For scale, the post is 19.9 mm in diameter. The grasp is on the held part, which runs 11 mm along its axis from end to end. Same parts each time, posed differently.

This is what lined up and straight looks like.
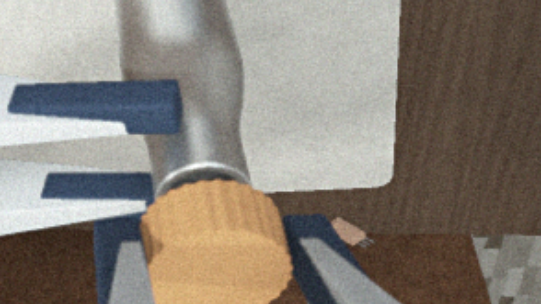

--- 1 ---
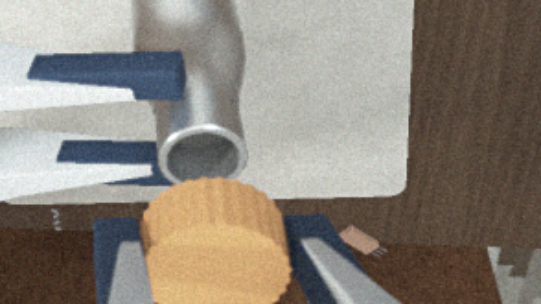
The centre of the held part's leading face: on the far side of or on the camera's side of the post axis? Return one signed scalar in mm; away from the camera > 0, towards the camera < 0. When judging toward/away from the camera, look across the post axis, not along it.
-5.9
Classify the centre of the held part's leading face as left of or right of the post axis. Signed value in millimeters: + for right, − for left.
-0.2
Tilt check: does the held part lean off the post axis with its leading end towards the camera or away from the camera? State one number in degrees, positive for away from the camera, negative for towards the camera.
2.0
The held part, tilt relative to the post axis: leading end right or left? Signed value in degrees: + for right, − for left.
2.2
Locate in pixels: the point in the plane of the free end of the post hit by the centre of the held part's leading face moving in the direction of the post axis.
(199, 140)
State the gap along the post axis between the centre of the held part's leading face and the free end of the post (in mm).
24.6

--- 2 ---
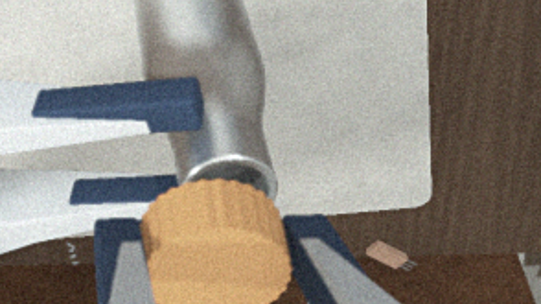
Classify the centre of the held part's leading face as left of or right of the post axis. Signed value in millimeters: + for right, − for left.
-5.1
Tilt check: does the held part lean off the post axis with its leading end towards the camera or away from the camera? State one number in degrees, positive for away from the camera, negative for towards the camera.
-1.7
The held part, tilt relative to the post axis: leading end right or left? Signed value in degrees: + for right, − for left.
2.4
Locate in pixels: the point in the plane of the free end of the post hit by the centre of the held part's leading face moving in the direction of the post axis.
(203, 195)
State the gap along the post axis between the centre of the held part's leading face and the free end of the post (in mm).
8.8

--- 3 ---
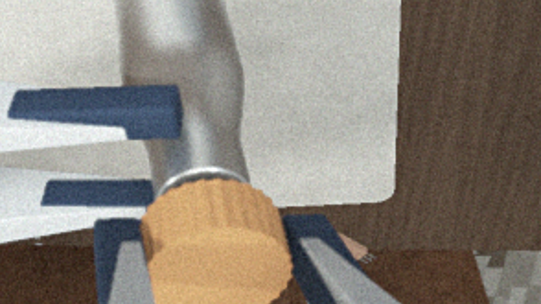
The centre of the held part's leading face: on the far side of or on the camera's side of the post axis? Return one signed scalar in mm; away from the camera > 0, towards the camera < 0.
-0.1
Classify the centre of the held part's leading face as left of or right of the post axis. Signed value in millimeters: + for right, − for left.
0.0
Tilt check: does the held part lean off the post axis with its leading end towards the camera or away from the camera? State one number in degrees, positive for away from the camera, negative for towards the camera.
0.0
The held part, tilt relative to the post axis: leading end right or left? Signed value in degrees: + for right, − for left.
0.0
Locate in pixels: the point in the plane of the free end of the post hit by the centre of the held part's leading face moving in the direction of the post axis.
(204, 204)
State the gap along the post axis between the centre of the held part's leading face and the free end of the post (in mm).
6.2

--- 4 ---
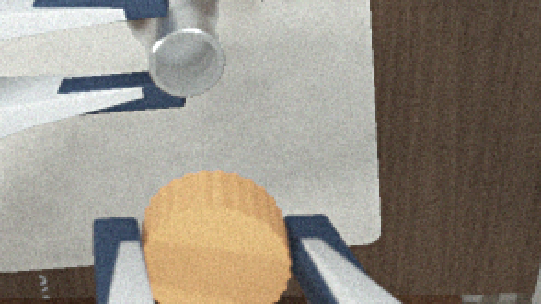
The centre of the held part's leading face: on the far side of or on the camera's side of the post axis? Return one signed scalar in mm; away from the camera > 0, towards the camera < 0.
1.8
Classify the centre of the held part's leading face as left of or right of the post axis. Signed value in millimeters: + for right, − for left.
-3.5
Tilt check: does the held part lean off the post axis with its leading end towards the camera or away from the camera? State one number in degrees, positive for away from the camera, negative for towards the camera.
3.5
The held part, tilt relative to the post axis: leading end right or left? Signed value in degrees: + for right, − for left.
6.8
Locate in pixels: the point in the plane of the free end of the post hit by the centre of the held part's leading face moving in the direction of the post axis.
(175, 73)
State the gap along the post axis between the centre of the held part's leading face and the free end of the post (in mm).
61.3

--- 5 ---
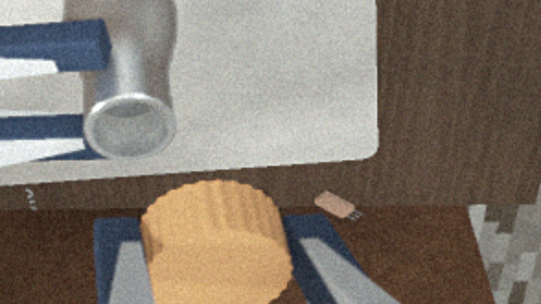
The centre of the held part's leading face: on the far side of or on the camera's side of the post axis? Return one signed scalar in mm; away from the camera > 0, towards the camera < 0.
5.5
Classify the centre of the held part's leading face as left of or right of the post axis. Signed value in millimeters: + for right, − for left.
13.1
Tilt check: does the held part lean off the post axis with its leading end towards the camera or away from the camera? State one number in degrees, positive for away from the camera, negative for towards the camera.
0.0
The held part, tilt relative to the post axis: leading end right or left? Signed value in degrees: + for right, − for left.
0.0
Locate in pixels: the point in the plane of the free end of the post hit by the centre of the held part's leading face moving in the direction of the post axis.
(193, 140)
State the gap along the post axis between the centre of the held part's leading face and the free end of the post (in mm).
23.9

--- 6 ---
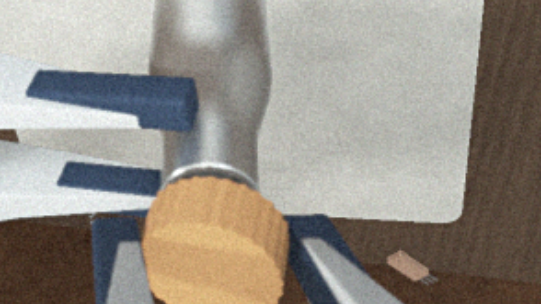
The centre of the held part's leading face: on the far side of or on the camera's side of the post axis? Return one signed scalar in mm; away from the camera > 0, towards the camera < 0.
1.0
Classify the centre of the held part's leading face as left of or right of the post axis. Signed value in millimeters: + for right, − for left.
1.5
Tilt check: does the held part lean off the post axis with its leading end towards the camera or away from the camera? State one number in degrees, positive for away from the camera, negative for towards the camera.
1.8
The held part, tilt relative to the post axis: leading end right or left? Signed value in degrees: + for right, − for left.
10.3
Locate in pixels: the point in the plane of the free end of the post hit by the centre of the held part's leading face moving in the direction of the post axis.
(217, 203)
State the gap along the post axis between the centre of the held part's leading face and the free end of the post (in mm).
6.5

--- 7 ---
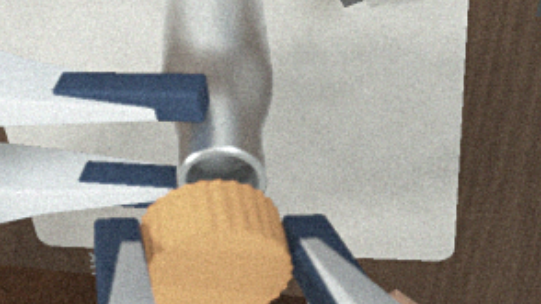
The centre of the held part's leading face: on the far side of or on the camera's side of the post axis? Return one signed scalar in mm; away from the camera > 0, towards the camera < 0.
-8.7
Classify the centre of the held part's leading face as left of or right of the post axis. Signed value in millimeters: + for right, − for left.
-3.0
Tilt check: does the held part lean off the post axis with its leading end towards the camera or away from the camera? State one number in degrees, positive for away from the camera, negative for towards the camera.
-5.9
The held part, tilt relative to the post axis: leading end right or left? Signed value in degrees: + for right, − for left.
-6.4
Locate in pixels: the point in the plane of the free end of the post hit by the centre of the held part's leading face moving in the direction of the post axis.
(206, 153)
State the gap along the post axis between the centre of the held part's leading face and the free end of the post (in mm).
22.3
